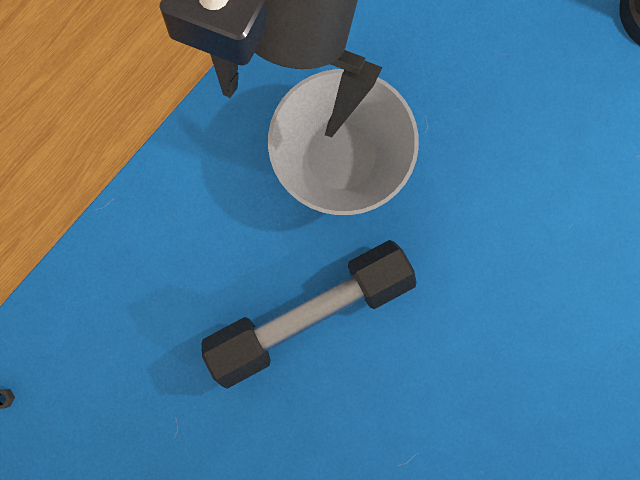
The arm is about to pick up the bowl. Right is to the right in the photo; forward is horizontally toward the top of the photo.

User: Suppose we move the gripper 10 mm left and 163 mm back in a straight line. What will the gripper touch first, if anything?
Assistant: Nothing
